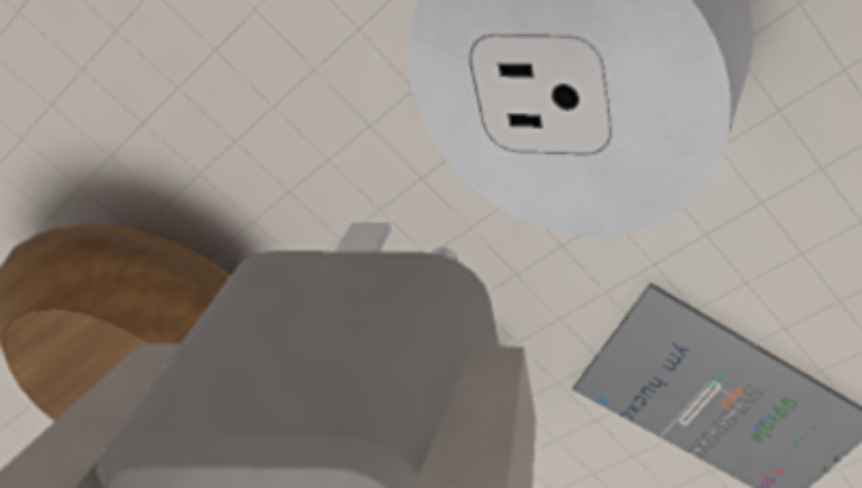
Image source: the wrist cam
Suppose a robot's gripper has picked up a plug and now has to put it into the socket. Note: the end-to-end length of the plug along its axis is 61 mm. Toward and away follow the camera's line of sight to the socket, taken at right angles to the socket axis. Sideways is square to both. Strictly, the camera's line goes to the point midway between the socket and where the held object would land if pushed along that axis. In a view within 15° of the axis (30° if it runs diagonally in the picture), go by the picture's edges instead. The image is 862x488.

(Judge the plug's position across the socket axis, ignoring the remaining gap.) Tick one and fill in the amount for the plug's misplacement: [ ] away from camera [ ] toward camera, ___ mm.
Toward camera, 2.8 mm
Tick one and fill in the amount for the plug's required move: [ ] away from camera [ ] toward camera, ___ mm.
Away from camera, 2.8 mm
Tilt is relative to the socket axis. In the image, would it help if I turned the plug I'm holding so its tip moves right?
Yes
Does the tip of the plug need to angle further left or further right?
Further right
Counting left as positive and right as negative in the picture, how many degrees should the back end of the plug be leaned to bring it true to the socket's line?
6°
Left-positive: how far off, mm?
2.3 mm
